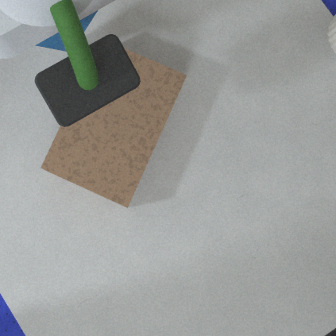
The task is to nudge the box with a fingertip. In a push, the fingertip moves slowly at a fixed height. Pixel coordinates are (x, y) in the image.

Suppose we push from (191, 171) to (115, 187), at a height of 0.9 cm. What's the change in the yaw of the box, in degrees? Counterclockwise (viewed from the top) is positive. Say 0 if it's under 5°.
-19
